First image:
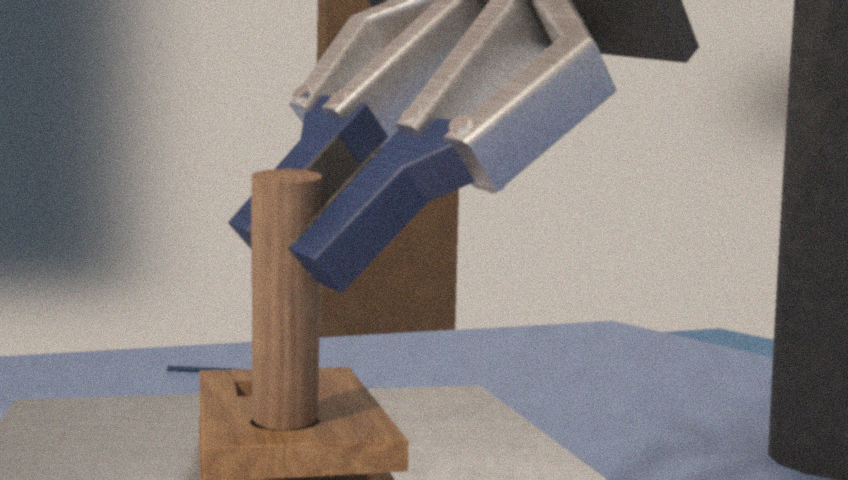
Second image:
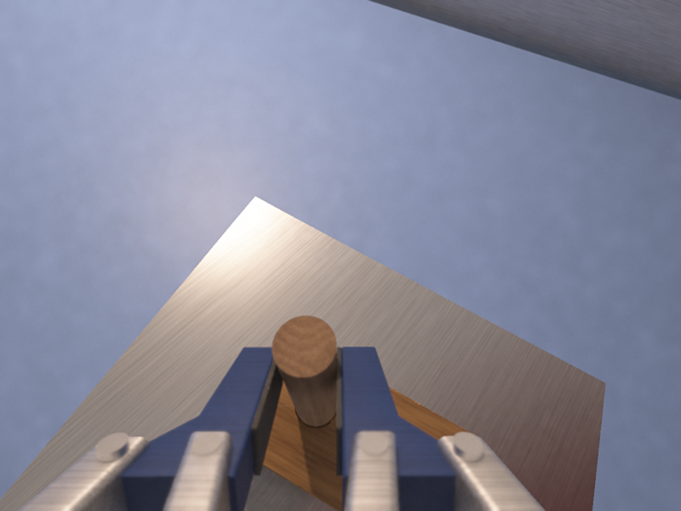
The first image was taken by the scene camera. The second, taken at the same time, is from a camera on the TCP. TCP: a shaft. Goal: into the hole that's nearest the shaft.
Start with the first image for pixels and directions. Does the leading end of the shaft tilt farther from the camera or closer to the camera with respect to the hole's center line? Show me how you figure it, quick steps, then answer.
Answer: If it were straight, the shaft would be seen about 76° from end-on
It's seen about 65° from end-on
Its back end leans 76 - 65 = 11° closer to the camera, so its leading end points farther from the camera
=> Farther
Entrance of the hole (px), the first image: [284, 421]
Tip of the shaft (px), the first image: [285, 414]
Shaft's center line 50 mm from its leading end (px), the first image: [286, 193]
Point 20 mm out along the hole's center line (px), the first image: [286, 331]
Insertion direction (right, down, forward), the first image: [-0.02, 1.00, 0.07]
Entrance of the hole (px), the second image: [316, 404]
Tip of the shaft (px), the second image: [316, 403]
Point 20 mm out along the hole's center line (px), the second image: [323, 396]
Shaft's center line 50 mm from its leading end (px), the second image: [305, 351]
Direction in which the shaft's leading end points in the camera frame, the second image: [0.00, 0.57, 0.82]
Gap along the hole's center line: 1.5 mm
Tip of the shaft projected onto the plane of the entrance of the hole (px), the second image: [316, 403]
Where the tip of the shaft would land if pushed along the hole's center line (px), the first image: [285, 421]

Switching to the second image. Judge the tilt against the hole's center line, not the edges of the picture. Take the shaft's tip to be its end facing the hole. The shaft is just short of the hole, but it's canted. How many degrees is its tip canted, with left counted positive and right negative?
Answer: -9°

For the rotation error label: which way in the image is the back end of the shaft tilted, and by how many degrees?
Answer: Left, 9°
